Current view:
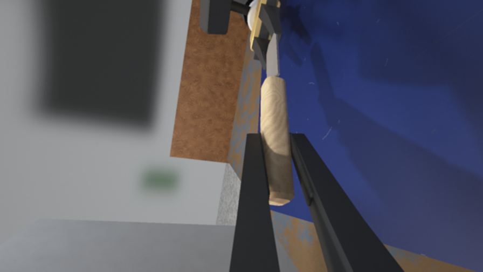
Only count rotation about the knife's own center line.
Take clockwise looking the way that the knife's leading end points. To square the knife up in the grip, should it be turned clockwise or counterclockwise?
counterclockwise
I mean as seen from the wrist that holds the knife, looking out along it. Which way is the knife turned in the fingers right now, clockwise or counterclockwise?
clockwise
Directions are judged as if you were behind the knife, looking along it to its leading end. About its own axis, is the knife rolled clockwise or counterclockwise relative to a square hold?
clockwise
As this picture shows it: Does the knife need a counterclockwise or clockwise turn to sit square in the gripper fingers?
counterclockwise
